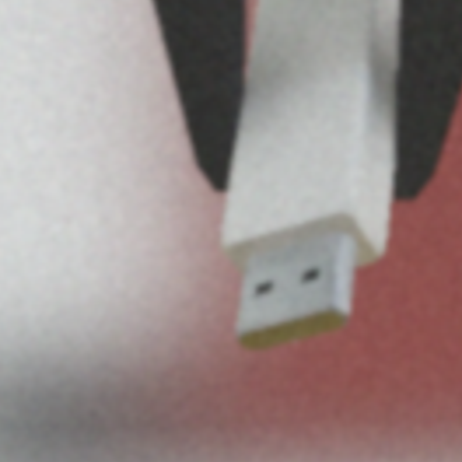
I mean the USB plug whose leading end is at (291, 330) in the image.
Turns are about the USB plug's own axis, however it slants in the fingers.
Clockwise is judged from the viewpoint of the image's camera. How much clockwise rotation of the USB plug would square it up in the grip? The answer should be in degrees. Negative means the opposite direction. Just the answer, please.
+25
